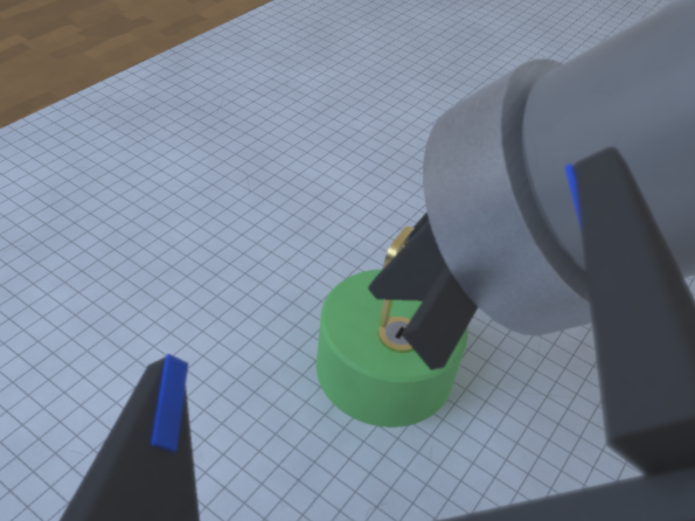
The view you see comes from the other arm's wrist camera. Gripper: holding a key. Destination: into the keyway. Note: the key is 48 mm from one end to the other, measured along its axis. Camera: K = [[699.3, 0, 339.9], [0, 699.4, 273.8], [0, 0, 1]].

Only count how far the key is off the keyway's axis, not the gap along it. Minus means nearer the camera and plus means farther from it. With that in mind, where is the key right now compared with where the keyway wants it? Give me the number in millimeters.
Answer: -3 mm

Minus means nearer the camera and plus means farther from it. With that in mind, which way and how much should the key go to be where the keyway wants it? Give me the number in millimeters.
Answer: +3 mm

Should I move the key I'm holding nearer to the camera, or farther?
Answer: I should move it farther.

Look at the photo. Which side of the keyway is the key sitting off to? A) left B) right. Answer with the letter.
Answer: A

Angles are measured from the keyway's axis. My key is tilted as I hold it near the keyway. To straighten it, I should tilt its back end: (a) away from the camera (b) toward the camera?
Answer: b
